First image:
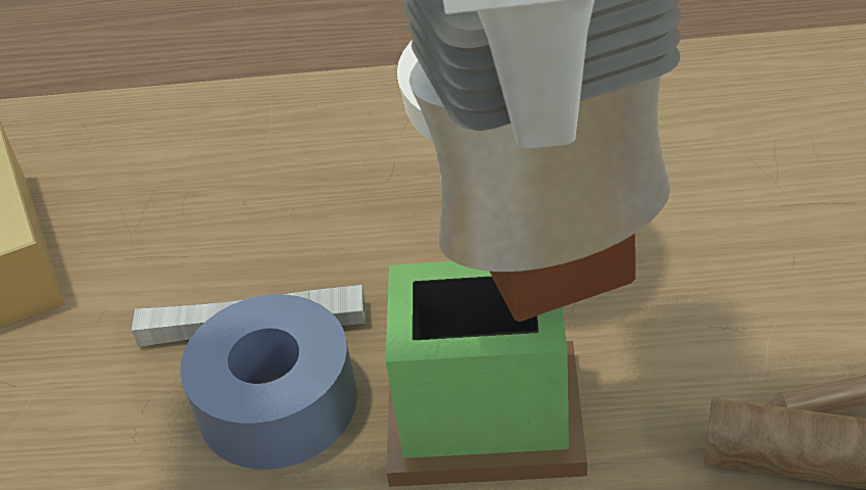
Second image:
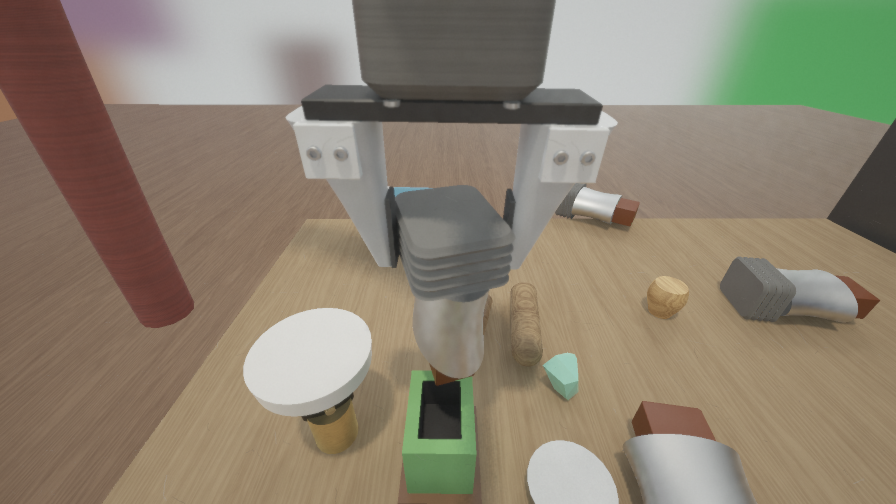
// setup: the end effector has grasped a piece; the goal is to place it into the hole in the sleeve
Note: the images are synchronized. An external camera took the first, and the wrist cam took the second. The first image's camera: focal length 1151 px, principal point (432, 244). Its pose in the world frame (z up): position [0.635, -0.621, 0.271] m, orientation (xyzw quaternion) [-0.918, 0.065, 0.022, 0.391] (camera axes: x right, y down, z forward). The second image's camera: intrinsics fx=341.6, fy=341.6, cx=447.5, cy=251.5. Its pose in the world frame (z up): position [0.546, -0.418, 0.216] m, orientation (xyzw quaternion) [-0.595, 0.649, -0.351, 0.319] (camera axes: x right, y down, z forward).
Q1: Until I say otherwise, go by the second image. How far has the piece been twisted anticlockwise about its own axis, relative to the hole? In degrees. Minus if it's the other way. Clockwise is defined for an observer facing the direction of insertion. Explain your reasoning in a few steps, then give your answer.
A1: Across its bottom, its midline runs from (429, 361) to (463, 353)
Matched to the hole, that would run from (428, 356) to (464, 357)
So it's rolled about 18° anticlockwise
Final answer: 18

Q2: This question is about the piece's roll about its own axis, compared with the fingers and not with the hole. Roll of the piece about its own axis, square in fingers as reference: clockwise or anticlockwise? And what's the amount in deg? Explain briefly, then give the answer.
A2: Across its bottom, its midline runs from (429, 361) to (463, 353)
Square in the fingers, that would run from (428, 356) to (464, 357)
So it's rolled about 18° anticlockwise
Final answer: Anticlockwise, 18 deg

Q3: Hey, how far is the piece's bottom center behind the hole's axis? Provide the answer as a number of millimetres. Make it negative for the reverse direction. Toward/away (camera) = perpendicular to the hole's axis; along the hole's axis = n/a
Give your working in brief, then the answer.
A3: The second image: bottom at (446, 357), hole at (440, 407)
The first image: bottom at (560, 275), hole at (474, 306)
Let g be the gap along the axis, d the offset away from the second image's camera, and s the offset to the right in the second image
s ≈ 3.2 mm
In the second image it looks 24.4 mm out along the axis: 0.53 g + 0.85 d - 0.01 s = 24.4
In the first image it looks 5.4 mm out along the axis: 0.68 g - 0.01 d - 0.73 s = 5.4
Solving: g = 11.7 mm, d = 21.5 mm
Final answer: 21.5

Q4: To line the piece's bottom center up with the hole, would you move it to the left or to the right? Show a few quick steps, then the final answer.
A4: Bottom at (446, 357), hole at (440, 407)
Gap along the axis ≈ 11.7 mm
Pushed straight in, it lands at (446, 371)
Its miss has a component of 6.1 px to the right
Scale that way ≈ 1.9 px/mm
Offset = 6.1 / 1.9 = 3.2 mm
Final answer: Left

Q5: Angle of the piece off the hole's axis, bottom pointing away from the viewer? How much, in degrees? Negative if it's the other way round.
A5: 2

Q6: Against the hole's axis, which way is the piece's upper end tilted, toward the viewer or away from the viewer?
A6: Toward

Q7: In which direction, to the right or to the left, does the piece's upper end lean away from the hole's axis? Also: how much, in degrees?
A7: Right, 1 deg
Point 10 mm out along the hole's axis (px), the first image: (471, 278)
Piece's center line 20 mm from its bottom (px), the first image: (555, 216)
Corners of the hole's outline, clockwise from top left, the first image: (412, 281), (533, 273), (539, 332), (411, 340)
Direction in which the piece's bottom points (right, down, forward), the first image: [0.13, 0.70, 0.70]
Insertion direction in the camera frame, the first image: [0.09, 0.71, 0.69]
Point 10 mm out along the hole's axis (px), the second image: (440, 395)
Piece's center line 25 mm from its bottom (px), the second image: (447, 325)
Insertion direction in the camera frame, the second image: [0.00, 0.84, 0.55]
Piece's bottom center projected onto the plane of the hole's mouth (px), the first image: (560, 308)

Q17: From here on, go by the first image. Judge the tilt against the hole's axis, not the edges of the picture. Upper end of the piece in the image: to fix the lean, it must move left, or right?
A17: right
